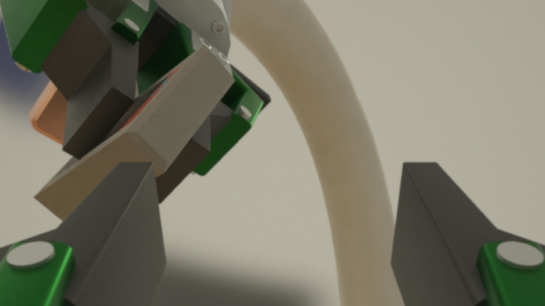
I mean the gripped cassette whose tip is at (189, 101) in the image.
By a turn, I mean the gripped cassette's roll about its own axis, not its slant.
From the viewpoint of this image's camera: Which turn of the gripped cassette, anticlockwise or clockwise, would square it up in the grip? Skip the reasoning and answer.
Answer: anticlockwise
